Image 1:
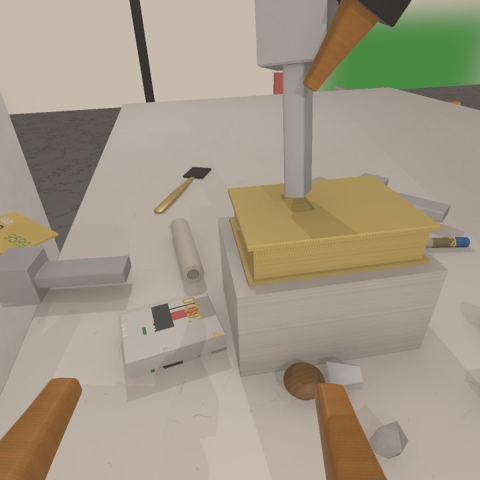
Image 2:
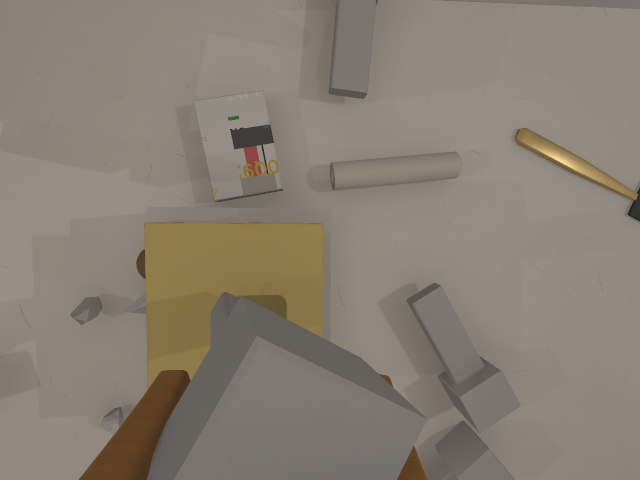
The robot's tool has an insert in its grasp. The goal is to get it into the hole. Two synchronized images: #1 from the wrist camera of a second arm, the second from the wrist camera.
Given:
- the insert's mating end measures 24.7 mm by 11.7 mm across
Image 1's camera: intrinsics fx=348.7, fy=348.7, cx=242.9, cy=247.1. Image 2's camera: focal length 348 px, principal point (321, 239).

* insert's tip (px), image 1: (298, 192)
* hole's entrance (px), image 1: (297, 201)
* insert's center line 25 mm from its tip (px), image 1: (298, 150)
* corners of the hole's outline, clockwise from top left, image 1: (279, 193), (301, 191), (316, 209), (291, 212)
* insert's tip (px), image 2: (242, 315)
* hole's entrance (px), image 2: (254, 312)
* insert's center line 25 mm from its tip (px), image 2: (248, 334)
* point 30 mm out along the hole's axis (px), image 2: (248, 335)
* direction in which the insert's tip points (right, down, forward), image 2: [-0.30, -0.05, 0.95]
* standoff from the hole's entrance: 8.0 mm
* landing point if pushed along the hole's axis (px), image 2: (244, 310)
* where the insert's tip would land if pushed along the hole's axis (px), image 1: (297, 204)
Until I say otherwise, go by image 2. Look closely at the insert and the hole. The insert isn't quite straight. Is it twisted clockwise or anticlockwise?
clockwise
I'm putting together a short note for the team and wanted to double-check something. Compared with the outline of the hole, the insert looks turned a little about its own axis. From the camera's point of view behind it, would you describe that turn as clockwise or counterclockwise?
Clockwise
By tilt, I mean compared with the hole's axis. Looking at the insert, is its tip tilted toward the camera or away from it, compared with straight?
away
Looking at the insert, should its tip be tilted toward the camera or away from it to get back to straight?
toward
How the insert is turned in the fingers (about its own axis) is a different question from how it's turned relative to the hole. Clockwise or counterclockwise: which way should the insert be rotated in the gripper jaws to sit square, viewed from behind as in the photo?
Counterclockwise
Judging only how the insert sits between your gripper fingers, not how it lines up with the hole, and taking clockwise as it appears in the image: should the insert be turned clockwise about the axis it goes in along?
No
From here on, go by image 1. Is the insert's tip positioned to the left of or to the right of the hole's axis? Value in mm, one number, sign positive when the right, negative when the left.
+0.4
